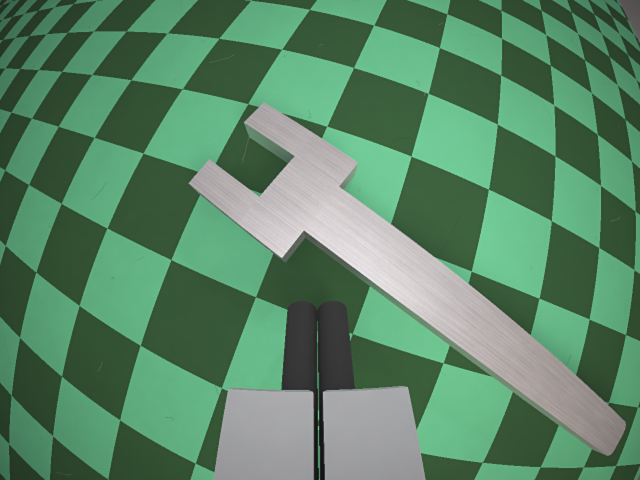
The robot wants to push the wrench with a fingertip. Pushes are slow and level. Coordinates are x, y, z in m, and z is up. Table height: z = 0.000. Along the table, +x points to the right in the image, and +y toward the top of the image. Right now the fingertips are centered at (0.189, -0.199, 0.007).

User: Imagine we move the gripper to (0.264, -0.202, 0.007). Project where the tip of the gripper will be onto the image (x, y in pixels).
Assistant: (514, 312)

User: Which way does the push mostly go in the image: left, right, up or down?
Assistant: right

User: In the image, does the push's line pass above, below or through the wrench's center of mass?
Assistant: Through it

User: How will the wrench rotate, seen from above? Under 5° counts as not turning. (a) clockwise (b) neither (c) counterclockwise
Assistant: b

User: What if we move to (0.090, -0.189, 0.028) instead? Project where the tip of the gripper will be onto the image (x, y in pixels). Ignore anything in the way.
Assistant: (45, 267)
